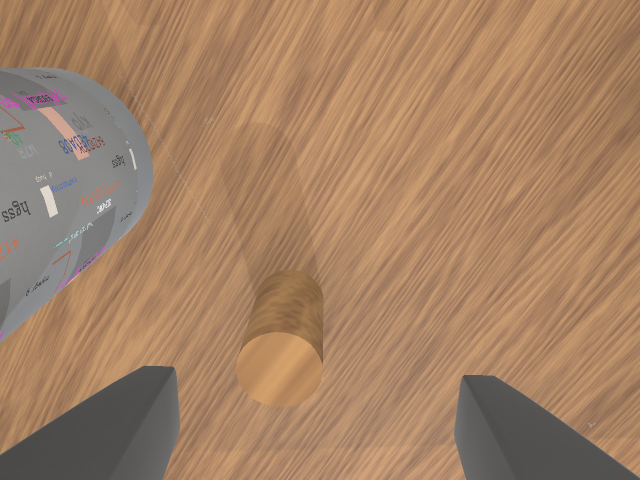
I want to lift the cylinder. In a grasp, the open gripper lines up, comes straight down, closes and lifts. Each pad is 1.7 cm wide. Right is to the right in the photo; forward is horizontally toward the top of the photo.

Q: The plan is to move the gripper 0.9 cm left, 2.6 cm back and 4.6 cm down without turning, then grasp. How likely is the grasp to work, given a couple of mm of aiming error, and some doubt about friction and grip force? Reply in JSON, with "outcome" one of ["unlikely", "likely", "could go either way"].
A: {"outcome": "could go either way"}

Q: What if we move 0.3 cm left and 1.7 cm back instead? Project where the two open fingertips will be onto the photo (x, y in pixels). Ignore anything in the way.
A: [171, 459] and [437, 466]

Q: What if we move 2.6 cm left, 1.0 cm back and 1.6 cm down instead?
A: [98, 392] and [336, 398]

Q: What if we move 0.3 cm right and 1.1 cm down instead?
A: [204, 368] and [459, 376]

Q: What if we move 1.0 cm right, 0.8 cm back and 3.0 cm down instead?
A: [246, 354] and [465, 360]

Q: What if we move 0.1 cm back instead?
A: [178, 399] and [457, 407]

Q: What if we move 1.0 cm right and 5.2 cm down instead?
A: [253, 297] and [449, 302]

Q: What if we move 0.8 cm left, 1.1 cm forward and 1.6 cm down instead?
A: [161, 318] and [413, 325]
